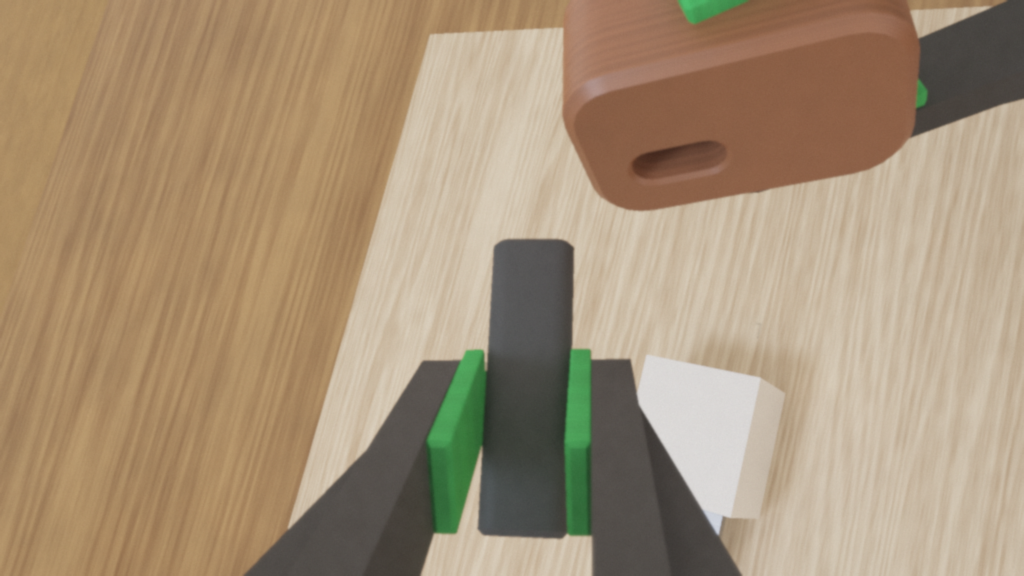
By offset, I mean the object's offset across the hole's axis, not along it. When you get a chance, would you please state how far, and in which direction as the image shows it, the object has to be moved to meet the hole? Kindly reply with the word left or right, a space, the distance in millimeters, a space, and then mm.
right 17.6 mm
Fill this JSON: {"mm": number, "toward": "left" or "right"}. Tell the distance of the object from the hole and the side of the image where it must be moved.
{"mm": 17.6, "toward": "right"}
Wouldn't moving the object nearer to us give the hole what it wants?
Yes
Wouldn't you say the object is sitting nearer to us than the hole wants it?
No
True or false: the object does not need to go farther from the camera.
True
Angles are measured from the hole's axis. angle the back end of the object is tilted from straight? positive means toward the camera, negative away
-11°
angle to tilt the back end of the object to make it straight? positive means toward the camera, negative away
+11°
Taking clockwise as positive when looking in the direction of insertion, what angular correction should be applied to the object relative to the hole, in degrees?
-15°
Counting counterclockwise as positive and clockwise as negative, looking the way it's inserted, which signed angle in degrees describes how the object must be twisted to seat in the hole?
15°
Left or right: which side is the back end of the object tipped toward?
Left
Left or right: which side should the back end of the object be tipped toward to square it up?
Right
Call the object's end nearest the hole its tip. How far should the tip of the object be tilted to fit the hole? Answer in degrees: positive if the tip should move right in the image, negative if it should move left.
-2°
